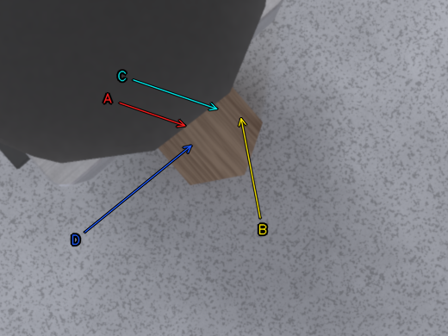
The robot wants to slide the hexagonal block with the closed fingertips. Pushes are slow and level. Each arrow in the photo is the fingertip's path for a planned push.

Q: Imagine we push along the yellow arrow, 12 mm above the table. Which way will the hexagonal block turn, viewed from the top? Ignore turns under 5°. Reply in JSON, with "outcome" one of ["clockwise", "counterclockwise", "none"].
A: {"outcome": "counterclockwise"}
